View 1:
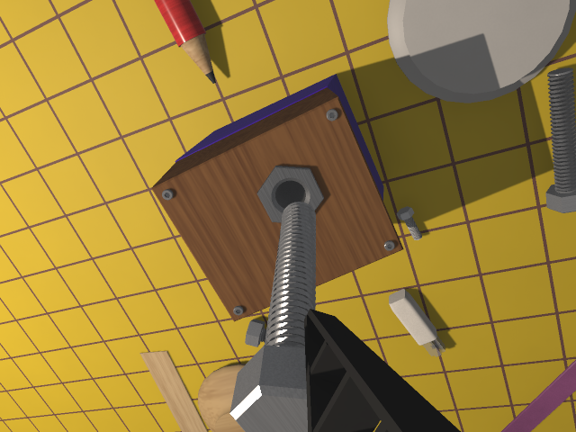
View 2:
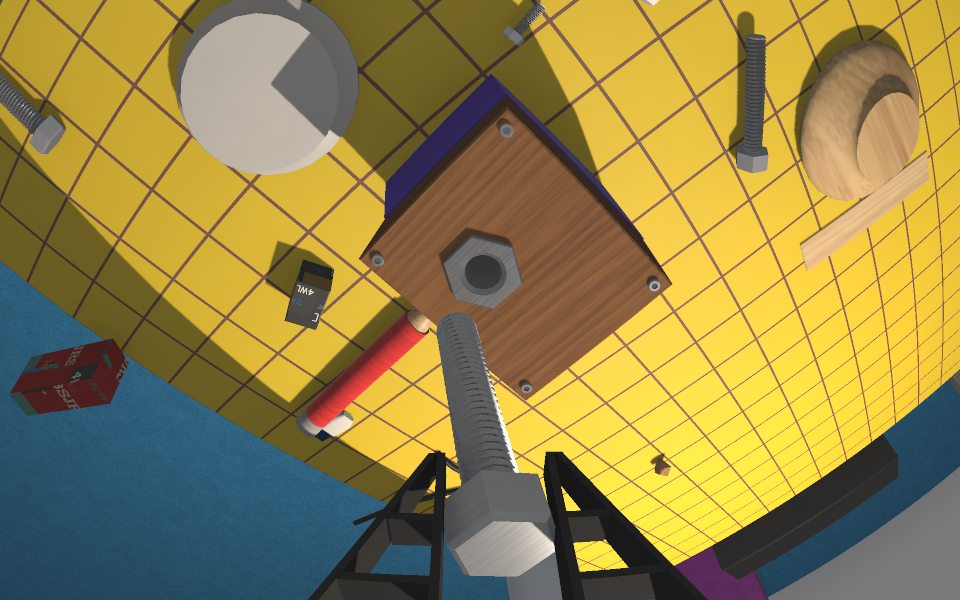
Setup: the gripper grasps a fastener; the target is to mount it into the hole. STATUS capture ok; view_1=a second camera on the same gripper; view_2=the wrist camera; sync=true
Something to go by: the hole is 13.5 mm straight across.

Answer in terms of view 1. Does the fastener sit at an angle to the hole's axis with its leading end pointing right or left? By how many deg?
Right, 5°
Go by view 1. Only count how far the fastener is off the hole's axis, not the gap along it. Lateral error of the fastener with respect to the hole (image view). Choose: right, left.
Right
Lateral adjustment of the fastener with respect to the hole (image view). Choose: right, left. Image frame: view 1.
Left
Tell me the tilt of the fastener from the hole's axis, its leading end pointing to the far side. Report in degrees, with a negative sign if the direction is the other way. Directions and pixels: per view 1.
-10
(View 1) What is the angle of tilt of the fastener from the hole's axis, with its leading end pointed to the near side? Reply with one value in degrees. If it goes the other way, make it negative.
+10
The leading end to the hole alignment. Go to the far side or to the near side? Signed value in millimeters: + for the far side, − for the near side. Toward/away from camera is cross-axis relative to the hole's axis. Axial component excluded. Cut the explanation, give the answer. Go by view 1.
+6
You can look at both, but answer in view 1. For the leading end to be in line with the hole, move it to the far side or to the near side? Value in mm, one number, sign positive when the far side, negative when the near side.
+6
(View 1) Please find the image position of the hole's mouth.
(290, 196)
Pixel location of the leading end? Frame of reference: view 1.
(299, 215)
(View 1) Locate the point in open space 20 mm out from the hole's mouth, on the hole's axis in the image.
(291, 212)
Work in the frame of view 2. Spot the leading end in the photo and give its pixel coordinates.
(456, 328)
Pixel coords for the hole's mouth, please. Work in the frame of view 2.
(482, 274)
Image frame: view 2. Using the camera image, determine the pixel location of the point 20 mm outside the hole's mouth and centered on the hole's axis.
(480, 299)
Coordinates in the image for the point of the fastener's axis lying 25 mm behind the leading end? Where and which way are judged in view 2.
(467, 377)
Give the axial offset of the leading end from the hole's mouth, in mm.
40 mm
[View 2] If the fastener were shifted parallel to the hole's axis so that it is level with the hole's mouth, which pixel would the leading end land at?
(465, 273)
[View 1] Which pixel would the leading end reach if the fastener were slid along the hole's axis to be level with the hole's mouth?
(295, 183)
